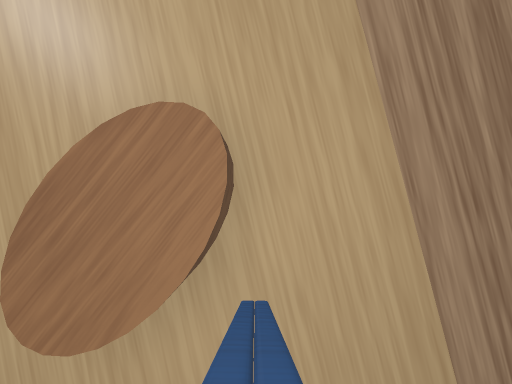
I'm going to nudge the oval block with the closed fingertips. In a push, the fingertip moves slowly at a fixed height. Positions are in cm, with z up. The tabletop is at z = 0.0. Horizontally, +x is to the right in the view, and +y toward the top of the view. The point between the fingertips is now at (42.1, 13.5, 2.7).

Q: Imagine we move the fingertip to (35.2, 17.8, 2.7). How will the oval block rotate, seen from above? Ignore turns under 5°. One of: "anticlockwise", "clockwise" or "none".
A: none
